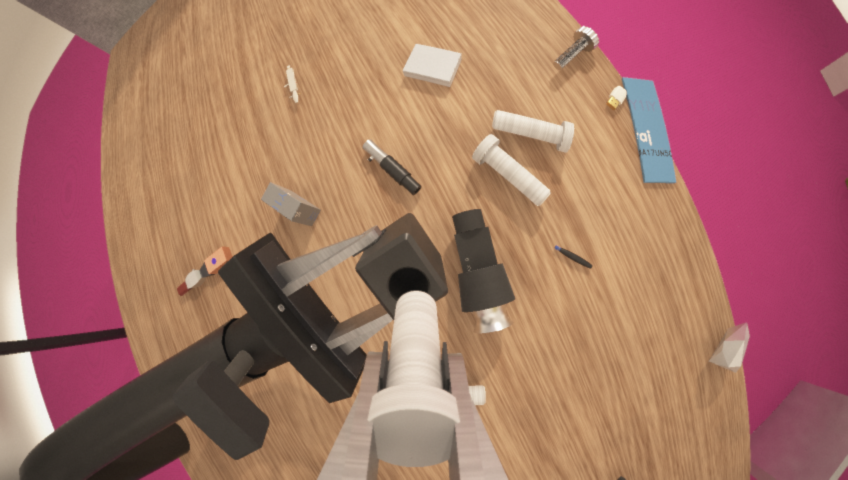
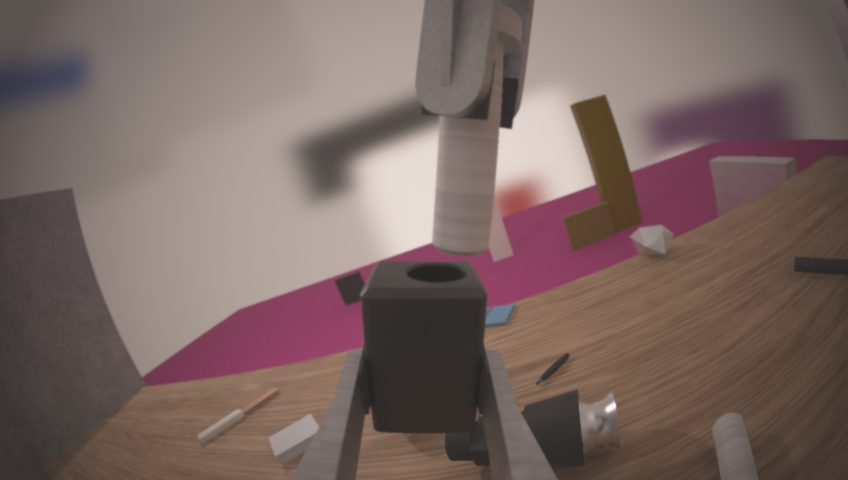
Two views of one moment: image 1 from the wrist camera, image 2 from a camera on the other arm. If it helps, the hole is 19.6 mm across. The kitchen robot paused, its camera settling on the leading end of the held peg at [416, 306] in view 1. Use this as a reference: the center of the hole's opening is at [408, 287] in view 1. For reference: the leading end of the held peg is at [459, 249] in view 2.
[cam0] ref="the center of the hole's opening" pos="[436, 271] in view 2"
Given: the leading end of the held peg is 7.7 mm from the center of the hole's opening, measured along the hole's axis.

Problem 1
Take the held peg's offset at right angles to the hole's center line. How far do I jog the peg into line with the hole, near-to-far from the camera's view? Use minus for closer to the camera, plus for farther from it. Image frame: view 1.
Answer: -6.3 mm
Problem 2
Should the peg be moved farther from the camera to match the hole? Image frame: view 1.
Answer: No
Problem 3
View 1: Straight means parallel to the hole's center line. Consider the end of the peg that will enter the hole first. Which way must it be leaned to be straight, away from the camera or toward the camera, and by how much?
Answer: Away from the camera, 4°
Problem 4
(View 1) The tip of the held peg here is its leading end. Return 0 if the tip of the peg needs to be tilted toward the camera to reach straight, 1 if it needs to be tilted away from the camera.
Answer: 1
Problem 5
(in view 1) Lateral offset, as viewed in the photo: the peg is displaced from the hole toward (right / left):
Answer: Right
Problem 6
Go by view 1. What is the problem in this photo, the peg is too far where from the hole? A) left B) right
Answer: B
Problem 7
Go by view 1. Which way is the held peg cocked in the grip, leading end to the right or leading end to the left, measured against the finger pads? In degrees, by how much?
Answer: 0 deg
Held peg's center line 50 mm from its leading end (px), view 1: [414, 380]
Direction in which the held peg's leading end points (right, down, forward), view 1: [-0.01, -0.32, 0.95]
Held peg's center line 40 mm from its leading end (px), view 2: [469, 124]
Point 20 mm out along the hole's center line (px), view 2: [437, 211]
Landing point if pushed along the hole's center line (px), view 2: [459, 271]
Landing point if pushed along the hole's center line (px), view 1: [416, 299]
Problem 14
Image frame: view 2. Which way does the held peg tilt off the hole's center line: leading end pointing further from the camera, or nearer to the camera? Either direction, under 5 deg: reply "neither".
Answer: neither
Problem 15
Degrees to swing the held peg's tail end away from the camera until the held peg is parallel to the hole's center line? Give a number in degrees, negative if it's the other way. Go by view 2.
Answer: +2
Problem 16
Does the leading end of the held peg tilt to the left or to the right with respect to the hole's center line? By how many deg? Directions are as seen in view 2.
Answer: Left, 3 deg
